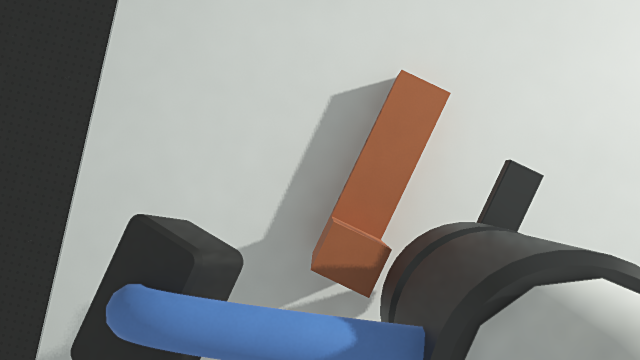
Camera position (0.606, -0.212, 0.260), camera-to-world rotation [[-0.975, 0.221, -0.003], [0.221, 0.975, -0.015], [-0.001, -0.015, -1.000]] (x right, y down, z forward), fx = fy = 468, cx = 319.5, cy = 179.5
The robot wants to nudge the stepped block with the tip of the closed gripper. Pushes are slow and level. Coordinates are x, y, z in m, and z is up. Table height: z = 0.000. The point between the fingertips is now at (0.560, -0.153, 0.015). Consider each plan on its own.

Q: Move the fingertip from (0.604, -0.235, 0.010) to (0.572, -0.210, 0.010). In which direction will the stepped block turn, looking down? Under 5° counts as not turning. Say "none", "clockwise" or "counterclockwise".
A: clockwise

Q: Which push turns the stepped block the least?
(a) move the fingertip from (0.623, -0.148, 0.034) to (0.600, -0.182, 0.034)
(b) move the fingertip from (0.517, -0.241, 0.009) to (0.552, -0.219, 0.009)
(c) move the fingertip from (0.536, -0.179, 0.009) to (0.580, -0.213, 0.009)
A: (a)

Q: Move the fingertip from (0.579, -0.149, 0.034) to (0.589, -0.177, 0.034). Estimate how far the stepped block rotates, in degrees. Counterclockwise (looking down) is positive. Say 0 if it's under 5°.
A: -11

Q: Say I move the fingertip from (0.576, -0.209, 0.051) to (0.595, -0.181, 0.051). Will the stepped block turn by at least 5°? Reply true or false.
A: false
